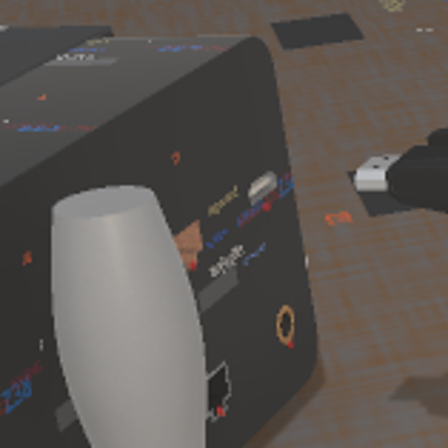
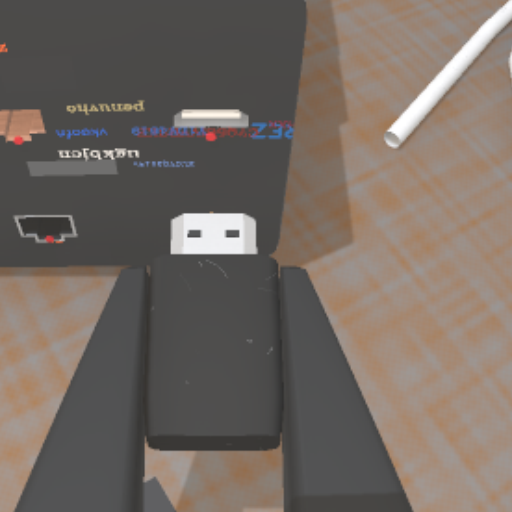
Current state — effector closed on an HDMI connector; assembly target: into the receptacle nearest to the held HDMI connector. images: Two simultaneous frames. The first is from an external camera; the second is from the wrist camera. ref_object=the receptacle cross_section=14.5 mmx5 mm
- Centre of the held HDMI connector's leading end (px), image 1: x=365, y=171
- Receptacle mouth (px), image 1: x=262, y=186
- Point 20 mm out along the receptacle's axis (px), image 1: x=340, y=186
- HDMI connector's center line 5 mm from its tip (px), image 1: x=385, y=171
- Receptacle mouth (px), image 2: x=210, y=118
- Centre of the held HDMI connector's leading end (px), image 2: x=213, y=220
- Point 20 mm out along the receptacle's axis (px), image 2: x=210, y=200
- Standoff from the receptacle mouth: 27 mm
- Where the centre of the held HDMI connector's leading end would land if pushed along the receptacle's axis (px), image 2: x=213, y=105
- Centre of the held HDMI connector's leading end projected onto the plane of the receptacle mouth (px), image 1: x=261, y=172

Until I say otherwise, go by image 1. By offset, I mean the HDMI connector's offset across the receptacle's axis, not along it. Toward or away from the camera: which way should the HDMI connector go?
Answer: Away from the camera

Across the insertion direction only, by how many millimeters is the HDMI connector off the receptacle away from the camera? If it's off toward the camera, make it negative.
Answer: -1 mm

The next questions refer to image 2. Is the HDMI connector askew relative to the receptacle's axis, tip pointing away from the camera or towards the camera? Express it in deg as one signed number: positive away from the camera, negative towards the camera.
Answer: 0

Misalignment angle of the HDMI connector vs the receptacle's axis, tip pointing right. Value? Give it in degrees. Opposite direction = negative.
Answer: 0
